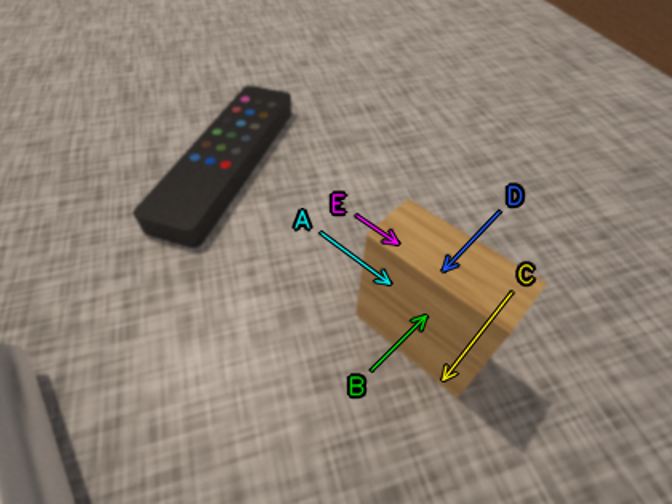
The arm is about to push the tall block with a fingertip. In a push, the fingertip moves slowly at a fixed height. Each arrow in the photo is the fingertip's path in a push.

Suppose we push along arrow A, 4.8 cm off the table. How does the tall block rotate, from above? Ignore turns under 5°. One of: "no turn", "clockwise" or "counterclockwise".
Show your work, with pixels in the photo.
The push goes from (321, 233) to (389, 283).
In the photo, it goes mostly right.
The center of mass is at (433, 302). Projected to the push's height, it's at (439, 287).
The push's line passes below the center of mass.
Pushing right, below the center of mass, turns it counterclockwise.
Answer: counterclockwise
